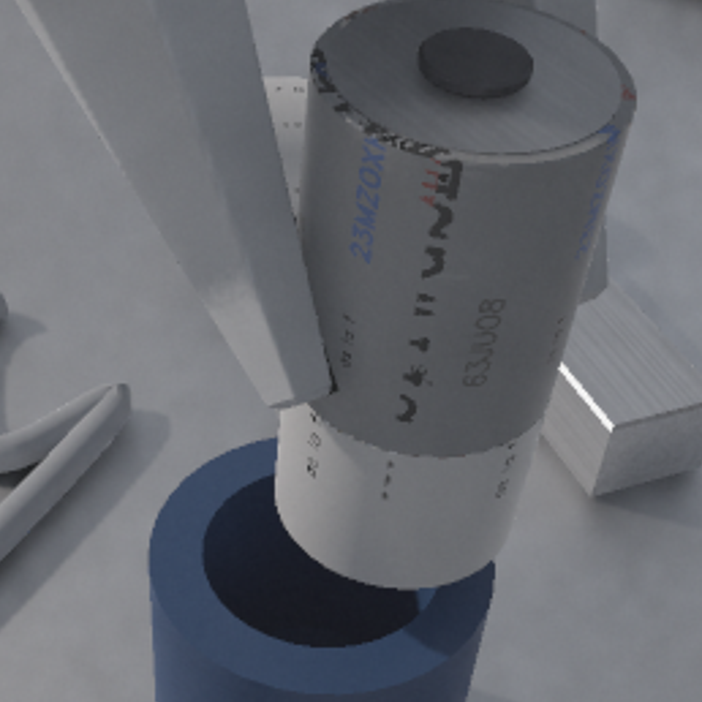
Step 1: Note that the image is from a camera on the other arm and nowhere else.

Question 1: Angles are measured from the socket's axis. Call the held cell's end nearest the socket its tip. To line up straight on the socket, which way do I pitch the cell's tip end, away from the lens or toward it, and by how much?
Toward the lens, 1.6°
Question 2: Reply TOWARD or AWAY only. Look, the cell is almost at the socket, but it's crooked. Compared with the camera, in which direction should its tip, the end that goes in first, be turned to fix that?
TOWARD
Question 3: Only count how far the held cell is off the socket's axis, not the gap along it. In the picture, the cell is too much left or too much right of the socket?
Too much right
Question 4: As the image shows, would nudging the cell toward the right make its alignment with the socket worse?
Yes
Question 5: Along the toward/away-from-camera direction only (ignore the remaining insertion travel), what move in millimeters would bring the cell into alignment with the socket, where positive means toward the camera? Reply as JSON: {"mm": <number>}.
{"mm": 3.0}
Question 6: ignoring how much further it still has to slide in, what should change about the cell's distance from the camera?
make it closer
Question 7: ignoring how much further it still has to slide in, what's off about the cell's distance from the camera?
it's too far
